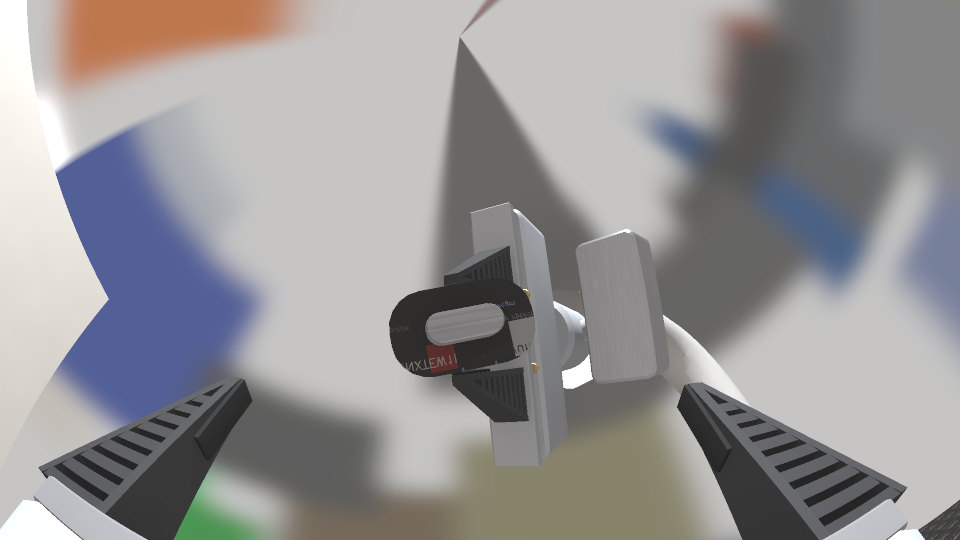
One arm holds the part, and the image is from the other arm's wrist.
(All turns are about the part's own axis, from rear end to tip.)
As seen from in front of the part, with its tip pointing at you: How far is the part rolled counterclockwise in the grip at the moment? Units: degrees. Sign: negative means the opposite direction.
7
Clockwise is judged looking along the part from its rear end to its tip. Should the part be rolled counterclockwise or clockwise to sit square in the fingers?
Counterclockwise
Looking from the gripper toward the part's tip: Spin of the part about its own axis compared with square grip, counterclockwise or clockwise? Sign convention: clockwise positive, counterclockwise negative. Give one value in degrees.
7
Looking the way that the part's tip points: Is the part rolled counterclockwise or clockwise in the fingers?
Clockwise
